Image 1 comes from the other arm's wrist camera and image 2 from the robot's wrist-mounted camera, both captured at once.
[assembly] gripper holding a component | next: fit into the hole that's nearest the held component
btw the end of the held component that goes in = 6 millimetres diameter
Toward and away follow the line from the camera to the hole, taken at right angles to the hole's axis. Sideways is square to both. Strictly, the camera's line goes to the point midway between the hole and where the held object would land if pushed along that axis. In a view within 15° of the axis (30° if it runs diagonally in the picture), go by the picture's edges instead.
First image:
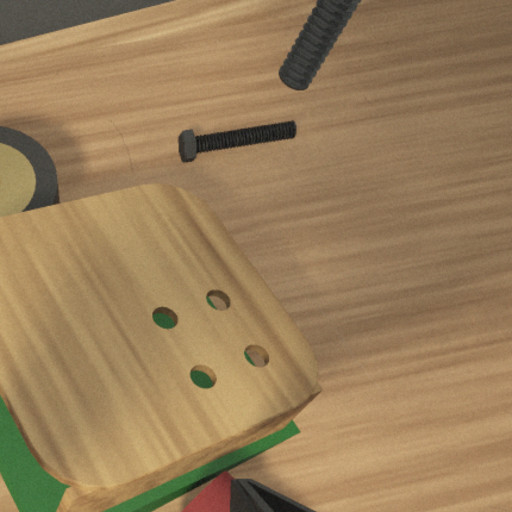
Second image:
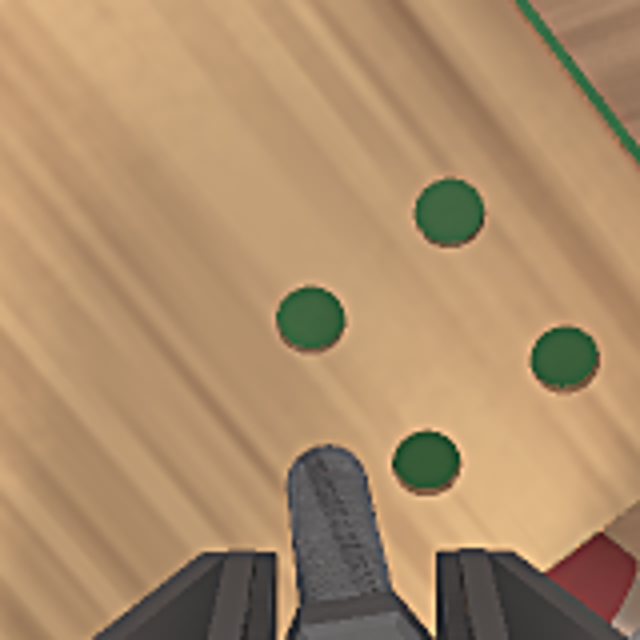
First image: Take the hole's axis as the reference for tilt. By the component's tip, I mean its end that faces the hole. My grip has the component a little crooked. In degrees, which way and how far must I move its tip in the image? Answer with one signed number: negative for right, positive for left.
-3°
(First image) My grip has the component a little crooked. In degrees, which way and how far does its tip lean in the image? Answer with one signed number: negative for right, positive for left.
3°
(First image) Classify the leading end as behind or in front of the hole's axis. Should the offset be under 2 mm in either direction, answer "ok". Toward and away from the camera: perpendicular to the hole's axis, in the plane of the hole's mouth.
behind
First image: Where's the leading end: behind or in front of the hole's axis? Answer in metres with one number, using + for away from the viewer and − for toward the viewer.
0.0035
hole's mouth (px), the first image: (165, 317)
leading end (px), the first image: (293, 79)
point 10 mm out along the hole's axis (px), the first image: (177, 293)
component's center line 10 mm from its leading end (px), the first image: (326, 22)
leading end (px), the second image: (326, 482)
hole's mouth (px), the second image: (310, 320)
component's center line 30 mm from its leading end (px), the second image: (351, 632)
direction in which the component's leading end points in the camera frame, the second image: [-0.06, -0.24, 0.97]
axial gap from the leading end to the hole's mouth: 0.0649 m
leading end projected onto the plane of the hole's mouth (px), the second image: (333, 291)
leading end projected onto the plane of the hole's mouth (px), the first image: (174, 311)
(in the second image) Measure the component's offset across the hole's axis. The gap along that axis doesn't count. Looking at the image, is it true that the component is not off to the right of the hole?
No
